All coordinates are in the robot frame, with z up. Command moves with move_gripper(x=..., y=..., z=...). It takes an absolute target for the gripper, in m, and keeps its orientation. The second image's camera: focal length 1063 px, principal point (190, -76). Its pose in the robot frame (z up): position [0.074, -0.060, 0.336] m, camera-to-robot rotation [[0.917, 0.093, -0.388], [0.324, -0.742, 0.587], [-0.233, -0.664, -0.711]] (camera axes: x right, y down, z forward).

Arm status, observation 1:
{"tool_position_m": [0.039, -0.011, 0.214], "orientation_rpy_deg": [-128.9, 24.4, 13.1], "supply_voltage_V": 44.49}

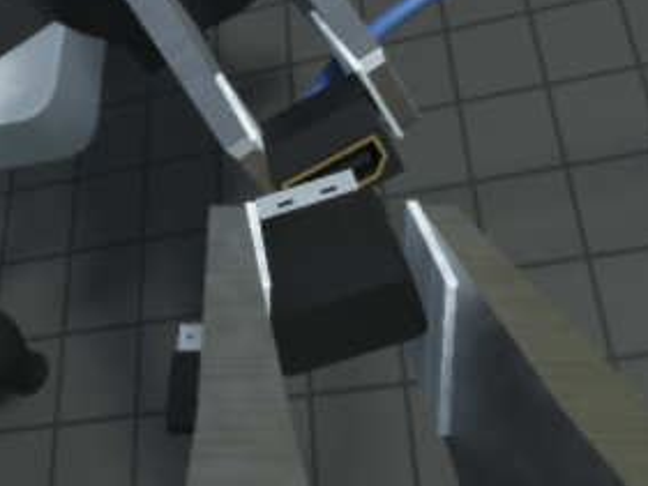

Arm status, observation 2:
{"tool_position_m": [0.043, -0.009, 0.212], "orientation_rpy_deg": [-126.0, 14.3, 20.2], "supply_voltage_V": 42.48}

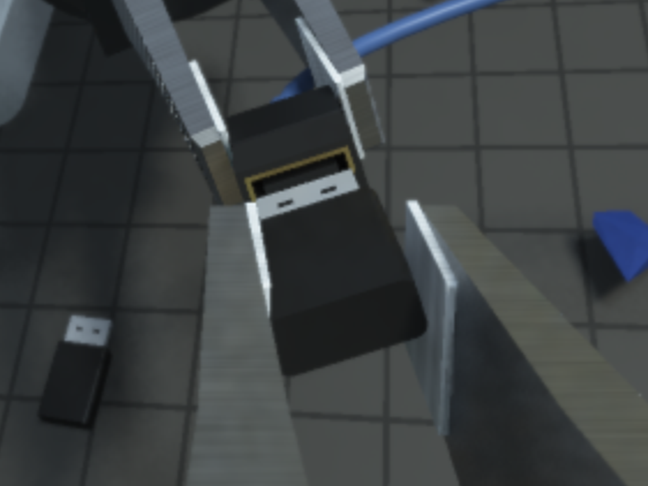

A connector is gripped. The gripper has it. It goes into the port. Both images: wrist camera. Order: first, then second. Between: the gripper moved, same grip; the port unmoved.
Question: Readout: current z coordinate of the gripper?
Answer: 0.212 m

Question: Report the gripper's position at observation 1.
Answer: [0.039, -0.011, 0.214]

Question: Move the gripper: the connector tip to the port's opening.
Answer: move_gripper(x=0.041, y=-0.005, z=0.209)
